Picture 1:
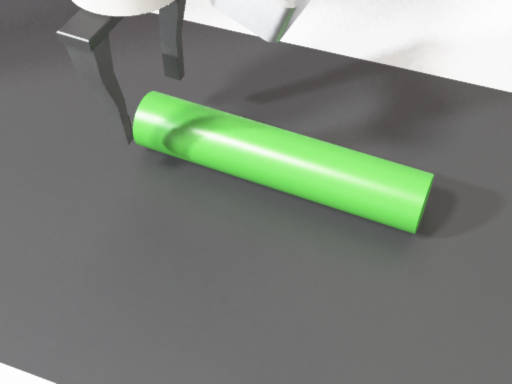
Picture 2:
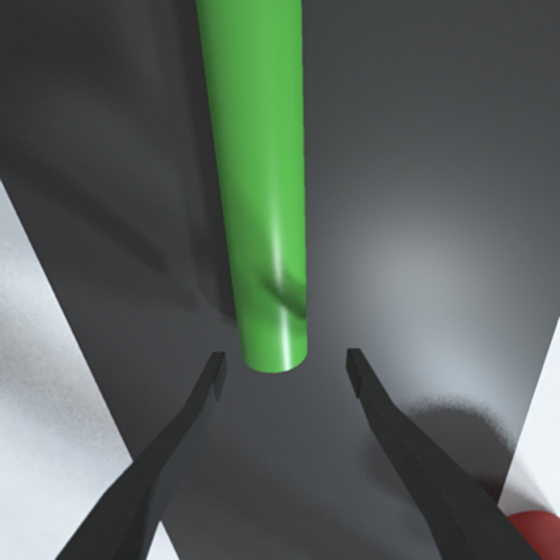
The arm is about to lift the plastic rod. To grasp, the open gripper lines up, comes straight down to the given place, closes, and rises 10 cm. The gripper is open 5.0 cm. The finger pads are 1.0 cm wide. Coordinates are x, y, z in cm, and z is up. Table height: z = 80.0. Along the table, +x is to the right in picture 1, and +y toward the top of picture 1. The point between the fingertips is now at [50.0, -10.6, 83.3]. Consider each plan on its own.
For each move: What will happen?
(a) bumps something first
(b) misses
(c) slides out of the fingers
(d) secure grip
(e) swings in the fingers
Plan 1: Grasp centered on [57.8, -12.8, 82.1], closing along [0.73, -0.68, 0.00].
a
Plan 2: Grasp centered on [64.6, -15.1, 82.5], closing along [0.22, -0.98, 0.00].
c
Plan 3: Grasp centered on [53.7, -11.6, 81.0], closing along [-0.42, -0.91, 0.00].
d
